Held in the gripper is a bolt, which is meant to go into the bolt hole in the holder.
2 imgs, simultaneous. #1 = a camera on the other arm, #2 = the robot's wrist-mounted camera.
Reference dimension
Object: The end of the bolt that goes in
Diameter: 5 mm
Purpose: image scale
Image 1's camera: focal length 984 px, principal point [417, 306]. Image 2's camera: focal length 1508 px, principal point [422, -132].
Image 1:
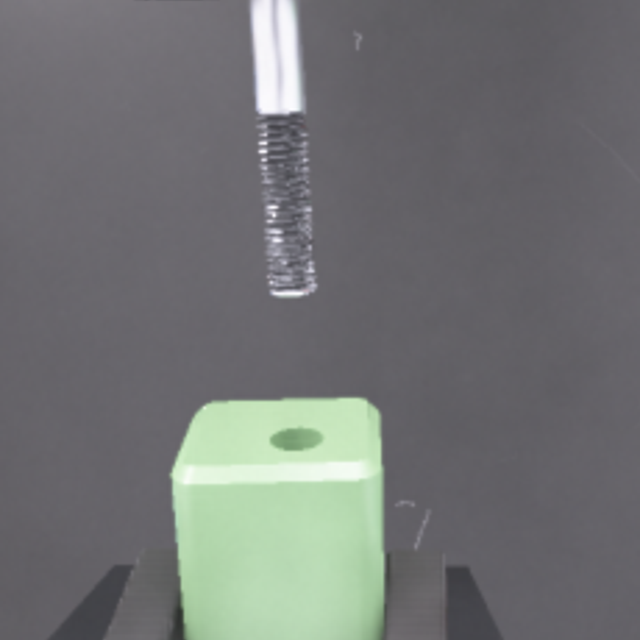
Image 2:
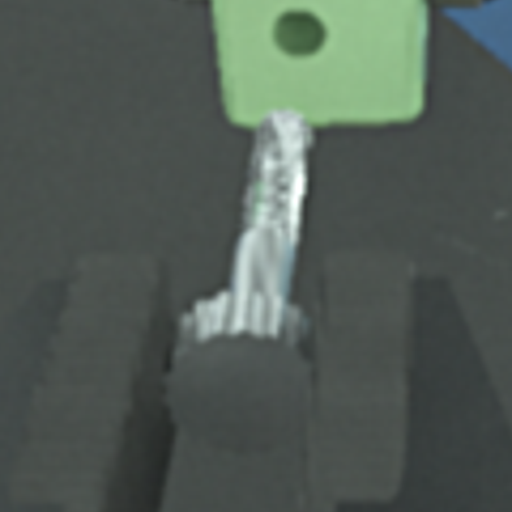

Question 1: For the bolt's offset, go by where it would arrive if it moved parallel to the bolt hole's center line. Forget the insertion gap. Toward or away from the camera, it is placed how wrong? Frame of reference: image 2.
Too far away from the camera
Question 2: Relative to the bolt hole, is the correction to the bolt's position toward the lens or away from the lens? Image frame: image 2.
Toward the lens
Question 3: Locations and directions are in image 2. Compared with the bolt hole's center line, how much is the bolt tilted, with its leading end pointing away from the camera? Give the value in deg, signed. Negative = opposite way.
-1
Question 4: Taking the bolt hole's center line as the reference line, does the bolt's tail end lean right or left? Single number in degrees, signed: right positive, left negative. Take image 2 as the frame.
+1
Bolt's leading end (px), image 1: [292, 290]
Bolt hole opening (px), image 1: [296, 439]
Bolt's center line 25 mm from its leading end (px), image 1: [277, 39]
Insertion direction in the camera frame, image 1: [0.00, 0.95, 0.30]
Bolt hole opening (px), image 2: [298, 33]
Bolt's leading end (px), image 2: [284, 130]
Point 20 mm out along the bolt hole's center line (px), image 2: [277, 135]
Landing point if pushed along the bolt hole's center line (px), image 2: [300, 51]
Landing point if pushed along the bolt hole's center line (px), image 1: [298, 430]
